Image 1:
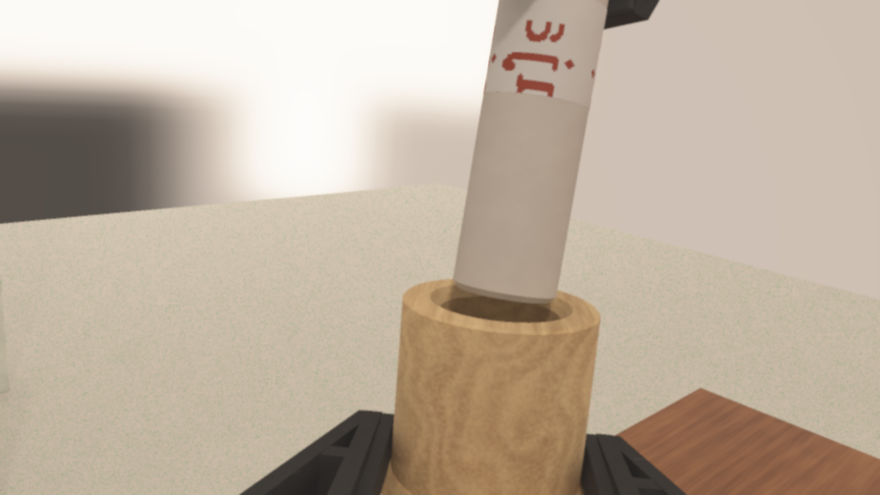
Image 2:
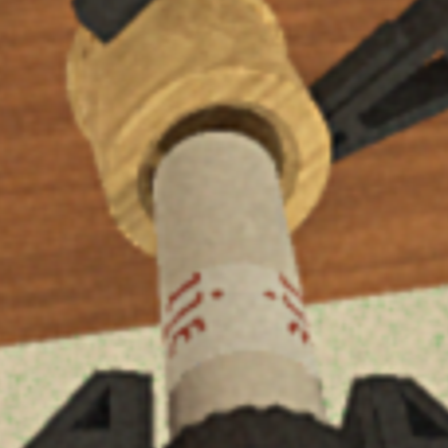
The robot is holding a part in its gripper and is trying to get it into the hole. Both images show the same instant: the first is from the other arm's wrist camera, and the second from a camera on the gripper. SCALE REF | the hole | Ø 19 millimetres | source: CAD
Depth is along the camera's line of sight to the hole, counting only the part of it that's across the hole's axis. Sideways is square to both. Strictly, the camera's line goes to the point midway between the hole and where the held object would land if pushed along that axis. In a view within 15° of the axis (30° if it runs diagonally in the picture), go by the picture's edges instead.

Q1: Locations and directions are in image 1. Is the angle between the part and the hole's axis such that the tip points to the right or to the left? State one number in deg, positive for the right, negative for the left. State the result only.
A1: -4
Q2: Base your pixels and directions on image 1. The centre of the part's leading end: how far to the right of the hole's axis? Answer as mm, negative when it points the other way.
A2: 0
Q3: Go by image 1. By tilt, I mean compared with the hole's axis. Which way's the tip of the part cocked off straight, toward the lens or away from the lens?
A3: Toward
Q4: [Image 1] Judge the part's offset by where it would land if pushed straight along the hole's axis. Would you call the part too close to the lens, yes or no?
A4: No
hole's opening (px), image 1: (500, 301)
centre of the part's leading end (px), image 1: (503, 293)
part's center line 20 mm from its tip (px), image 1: (524, 168)
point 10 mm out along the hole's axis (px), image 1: (506, 239)
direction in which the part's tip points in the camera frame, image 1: [-0.16, 0.98, 0.07]
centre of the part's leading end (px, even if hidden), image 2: (214, 181)
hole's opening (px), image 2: (218, 174)
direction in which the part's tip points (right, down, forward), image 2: [0.02, -0.63, 0.78]
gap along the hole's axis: 1 mm
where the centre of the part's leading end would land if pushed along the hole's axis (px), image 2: (212, 177)
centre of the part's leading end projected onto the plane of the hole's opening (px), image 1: (502, 300)
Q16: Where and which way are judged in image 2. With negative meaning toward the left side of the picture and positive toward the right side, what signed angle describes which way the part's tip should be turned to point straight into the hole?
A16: -8°
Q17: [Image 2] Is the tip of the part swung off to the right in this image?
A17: Yes.
